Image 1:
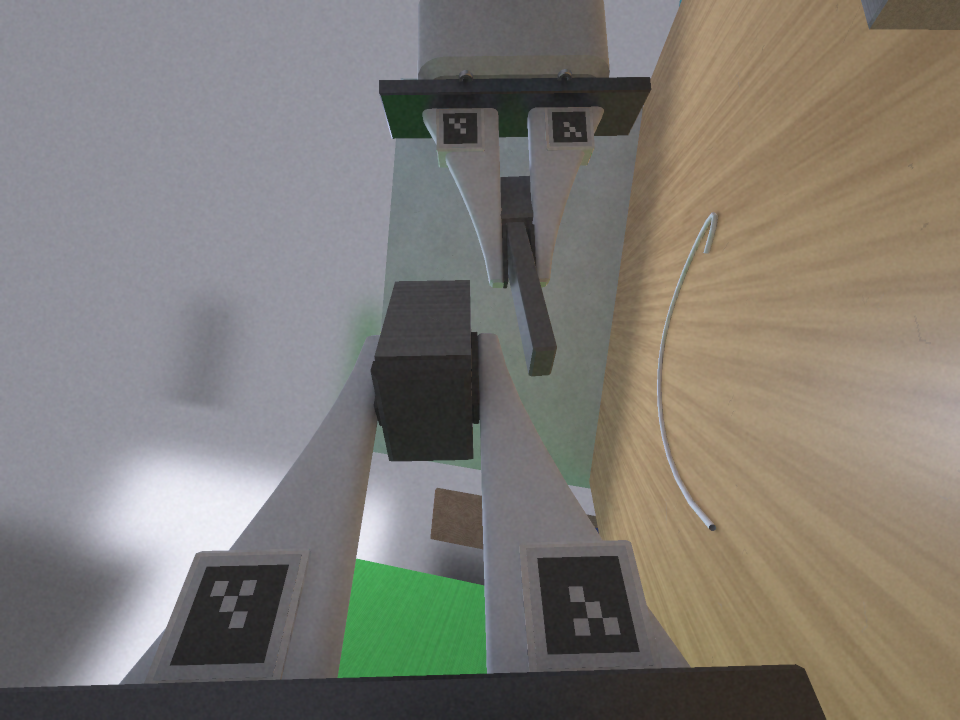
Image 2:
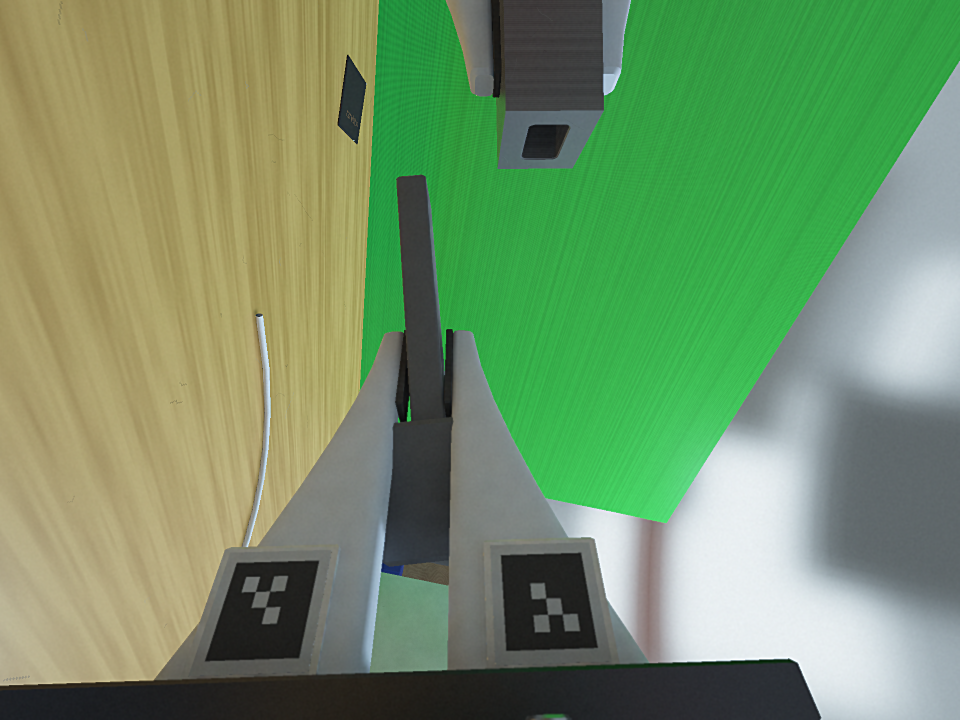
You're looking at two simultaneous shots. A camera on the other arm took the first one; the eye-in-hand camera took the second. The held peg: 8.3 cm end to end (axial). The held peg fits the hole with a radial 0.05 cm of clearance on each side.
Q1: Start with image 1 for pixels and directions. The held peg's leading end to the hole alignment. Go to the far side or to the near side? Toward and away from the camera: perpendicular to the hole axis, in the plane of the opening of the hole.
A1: near side
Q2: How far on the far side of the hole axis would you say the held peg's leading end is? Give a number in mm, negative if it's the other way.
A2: 18.6
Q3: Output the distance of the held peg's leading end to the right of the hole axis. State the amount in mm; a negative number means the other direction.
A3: 27.9
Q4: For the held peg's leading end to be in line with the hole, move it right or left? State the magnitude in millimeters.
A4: left, 27.9 mm
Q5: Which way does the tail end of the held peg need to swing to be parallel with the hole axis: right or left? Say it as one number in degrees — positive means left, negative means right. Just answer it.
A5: -3
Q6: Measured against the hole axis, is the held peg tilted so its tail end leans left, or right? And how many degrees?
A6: left, 3°
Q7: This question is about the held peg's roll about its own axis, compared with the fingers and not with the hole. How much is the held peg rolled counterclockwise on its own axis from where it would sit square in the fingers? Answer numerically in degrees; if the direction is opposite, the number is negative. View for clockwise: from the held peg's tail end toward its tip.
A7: 1
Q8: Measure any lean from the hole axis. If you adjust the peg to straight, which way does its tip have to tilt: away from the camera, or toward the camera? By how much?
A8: Toward the camera, 16 degrees
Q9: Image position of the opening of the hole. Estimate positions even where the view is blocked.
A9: (436, 324)
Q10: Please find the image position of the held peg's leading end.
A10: (542, 363)
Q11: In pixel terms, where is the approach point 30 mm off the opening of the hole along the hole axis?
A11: (441, 271)
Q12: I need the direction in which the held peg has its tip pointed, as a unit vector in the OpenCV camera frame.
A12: [0.10, 0.80, -0.60]
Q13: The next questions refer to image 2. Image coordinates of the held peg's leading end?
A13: (414, 191)
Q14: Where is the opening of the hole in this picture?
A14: (543, 143)
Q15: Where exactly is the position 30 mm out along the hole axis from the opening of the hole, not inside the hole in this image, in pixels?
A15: (546, 287)
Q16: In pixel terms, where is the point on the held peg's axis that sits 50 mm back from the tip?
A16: (428, 391)
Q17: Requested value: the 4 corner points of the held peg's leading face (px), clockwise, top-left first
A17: (399, 176), (422, 174), (427, 205), (407, 206)
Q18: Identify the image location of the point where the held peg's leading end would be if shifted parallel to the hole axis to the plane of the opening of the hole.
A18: (414, 177)
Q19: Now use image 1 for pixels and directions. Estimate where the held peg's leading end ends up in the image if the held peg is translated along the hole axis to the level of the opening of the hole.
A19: (544, 371)
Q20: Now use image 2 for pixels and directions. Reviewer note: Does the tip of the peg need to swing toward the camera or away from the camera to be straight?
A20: The tip needs to swing 15° toward the camera.
